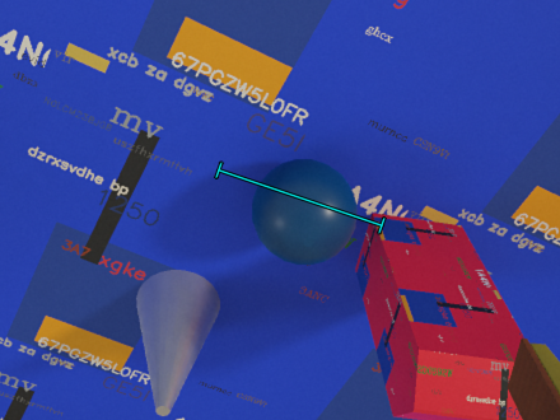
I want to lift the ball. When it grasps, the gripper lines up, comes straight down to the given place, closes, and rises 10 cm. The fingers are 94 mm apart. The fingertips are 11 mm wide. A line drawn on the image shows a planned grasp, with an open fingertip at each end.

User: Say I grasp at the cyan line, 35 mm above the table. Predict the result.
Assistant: It's held firmly, and lifts cleanly.
